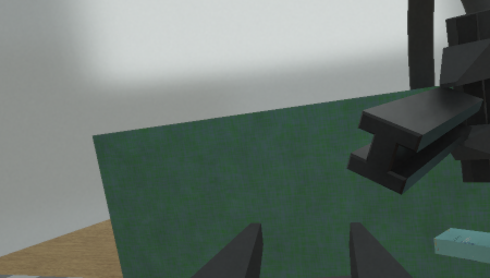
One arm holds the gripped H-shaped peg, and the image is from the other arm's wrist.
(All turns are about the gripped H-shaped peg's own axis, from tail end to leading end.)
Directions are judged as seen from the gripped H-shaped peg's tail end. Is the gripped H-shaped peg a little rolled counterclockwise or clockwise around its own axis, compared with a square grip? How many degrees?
Counterclockwise, 27 degrees

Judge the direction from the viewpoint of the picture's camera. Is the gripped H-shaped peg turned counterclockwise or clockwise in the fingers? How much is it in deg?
Clockwise, 27 degrees

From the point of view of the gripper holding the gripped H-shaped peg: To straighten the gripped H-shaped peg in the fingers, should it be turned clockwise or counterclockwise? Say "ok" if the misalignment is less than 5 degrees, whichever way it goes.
Clockwise

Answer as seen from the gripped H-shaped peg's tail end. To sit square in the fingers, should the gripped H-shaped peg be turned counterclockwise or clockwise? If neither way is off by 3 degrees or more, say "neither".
Clockwise
